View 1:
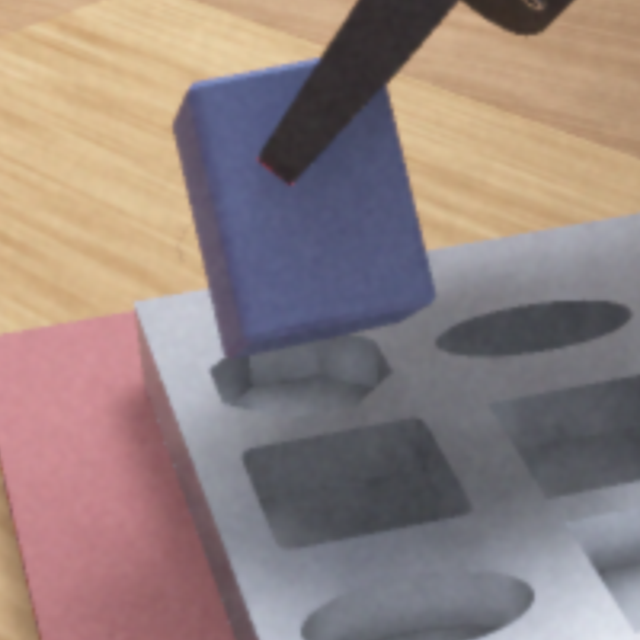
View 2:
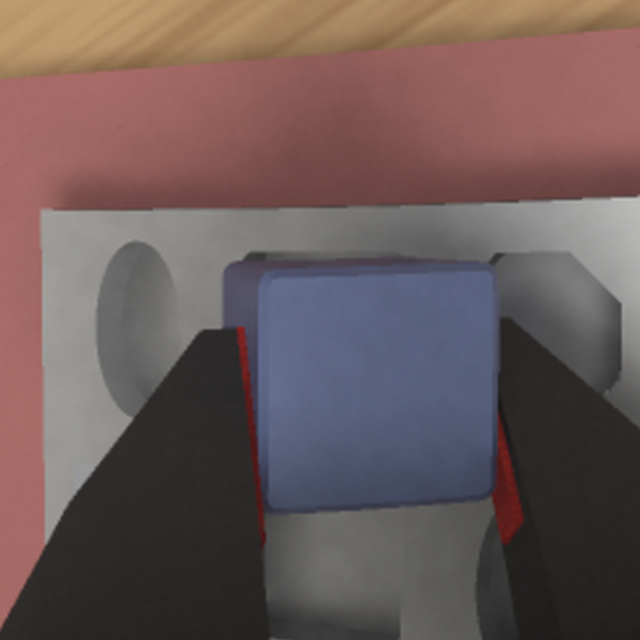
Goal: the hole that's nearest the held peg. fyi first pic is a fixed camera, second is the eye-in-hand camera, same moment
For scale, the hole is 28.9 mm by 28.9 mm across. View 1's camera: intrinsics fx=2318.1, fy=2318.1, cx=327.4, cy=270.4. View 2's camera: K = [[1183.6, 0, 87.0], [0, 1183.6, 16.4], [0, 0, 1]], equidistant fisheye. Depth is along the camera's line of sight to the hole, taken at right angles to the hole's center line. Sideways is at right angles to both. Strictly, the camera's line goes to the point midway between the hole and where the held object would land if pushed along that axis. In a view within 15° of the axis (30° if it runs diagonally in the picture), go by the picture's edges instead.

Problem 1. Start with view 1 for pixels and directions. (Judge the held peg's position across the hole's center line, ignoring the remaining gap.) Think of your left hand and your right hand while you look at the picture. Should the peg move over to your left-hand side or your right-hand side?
It should move over to the right-hand side.

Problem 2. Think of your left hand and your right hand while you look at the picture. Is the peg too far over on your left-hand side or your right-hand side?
It's too far over on the left-hand side.

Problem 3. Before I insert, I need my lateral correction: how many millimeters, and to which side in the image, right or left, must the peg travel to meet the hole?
2 mm, right

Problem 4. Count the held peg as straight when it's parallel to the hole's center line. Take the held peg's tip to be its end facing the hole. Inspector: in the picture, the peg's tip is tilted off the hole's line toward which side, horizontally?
Right

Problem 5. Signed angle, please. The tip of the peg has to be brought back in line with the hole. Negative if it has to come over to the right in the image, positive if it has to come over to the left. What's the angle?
8°

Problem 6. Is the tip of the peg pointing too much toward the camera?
Yes

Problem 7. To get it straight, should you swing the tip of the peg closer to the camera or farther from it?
farther

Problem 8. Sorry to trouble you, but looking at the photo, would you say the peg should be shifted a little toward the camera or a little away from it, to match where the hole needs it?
toward

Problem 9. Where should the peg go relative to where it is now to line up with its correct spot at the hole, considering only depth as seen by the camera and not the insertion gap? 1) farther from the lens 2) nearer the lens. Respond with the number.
2
